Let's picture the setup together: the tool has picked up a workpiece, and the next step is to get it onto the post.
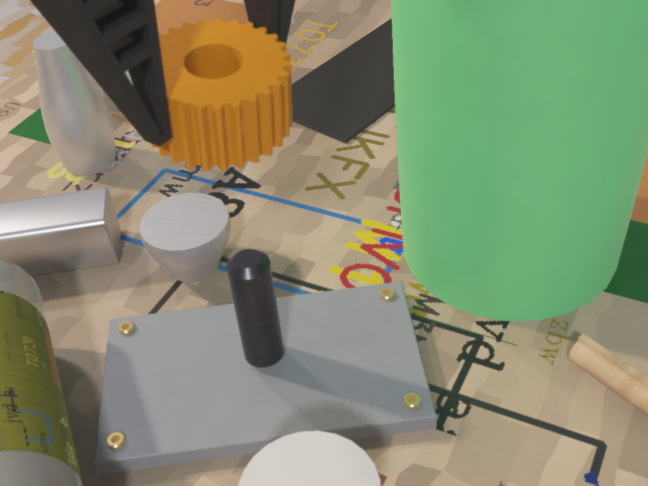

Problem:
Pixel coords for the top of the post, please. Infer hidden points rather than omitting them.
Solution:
(247, 258)

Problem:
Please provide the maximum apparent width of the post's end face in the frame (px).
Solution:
29 px

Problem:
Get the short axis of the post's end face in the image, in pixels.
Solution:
19 px

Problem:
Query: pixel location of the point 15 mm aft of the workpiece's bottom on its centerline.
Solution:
(213, 63)

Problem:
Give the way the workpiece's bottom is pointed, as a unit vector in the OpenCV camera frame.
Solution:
[-0.02, 0.68, 0.73]

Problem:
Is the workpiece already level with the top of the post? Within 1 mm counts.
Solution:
no

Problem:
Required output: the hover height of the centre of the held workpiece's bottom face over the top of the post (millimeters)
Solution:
43.4 mm

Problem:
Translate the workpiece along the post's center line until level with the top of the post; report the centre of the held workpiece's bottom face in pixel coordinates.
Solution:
(246, 269)

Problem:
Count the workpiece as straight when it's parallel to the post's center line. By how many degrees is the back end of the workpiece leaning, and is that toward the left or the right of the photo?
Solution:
3.9°, toward the right.

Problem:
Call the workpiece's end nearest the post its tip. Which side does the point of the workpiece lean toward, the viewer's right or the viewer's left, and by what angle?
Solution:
The viewer's left, 3.9°

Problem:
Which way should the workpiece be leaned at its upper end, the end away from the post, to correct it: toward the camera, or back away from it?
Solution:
Back away from it

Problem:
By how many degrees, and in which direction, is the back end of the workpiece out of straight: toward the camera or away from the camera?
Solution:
6.2°, toward the camera

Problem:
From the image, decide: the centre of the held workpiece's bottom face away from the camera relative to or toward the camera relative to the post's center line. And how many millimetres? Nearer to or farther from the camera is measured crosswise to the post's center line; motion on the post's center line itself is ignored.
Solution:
toward, 4.1 mm

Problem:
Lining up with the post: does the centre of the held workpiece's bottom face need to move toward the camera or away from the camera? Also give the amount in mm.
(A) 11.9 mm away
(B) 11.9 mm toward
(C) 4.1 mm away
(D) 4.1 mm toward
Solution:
C

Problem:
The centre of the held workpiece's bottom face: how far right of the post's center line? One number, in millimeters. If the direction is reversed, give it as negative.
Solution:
-0.6

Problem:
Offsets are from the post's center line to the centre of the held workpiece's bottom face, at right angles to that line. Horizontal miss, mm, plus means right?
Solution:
-0.6 mm
